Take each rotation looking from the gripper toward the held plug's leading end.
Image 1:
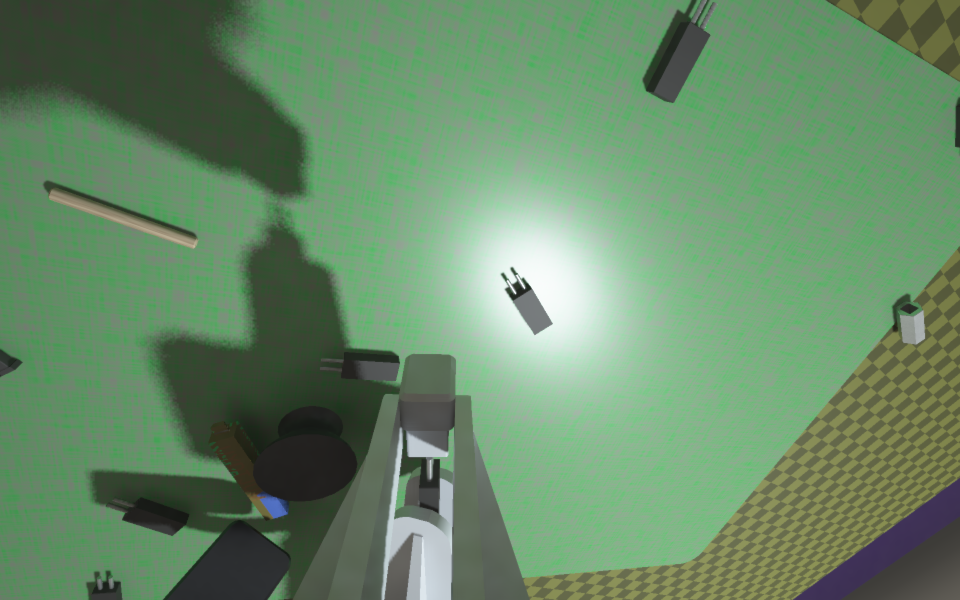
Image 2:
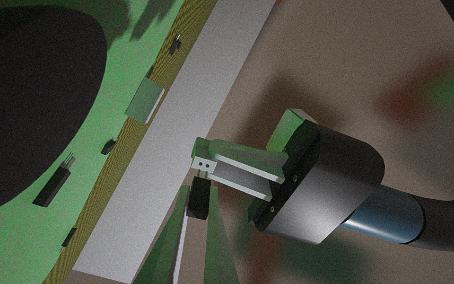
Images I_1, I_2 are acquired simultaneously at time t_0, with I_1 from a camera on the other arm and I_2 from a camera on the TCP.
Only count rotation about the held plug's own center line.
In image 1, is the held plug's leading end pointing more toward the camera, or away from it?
Toward
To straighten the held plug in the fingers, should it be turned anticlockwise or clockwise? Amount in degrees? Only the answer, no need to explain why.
15° anticlockwise
